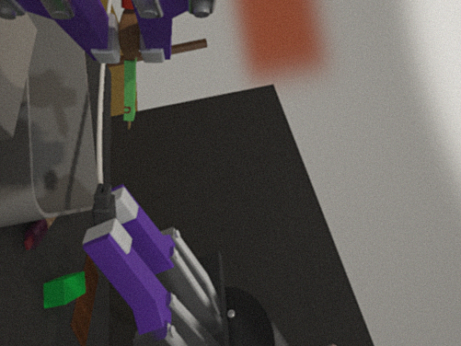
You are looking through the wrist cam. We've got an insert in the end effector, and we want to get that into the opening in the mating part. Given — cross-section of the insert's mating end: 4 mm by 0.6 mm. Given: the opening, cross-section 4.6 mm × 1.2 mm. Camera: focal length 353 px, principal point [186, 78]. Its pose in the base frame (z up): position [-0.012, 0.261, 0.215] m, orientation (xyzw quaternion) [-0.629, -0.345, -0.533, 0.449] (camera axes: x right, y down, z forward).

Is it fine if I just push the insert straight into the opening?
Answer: No. Tilt the insert's tail end 3° left and 6° away from the camera, pivoting on its tip. Shift the insert 15.0 mm left and 14.6 mm toward the camera. Then slide it straight in.
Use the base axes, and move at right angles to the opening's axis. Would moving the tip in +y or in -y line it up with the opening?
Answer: -y
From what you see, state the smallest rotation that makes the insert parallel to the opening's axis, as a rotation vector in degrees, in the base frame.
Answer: [-1, -4, -5]
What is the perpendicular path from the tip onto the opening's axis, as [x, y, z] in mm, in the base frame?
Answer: [-2.1, -17.0, -12.0]
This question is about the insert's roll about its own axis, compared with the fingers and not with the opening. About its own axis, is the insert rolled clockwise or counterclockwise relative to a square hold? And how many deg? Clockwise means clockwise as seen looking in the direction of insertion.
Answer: Unclear from this view: somewhere between 35° clockwise and 7° counterclockwise. A closer look or another angle would help.
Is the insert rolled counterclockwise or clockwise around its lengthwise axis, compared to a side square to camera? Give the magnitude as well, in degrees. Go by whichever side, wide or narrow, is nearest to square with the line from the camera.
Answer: Hard to tell from this view: probably between 39° clockwise and 3° counterclockwise. A closer look or another angle would help.
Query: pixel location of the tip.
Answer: [129, 126]
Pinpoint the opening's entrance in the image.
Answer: [102, 189]
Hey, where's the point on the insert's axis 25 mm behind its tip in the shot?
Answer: [130, 82]
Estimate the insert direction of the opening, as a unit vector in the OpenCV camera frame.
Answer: [-0.02, 0.92, 0.39]
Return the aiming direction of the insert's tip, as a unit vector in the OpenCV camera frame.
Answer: [-0.09, 0.88, 0.47]
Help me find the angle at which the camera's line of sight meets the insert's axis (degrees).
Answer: 54
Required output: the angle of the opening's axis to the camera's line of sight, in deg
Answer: 51
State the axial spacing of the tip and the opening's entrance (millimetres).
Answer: 24.3
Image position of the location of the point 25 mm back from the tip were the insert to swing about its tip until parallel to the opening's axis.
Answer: [127, 80]
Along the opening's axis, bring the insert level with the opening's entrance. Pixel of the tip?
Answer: [131, 167]
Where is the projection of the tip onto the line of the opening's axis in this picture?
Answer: [98, 146]
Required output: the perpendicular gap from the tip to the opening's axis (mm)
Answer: 20.9
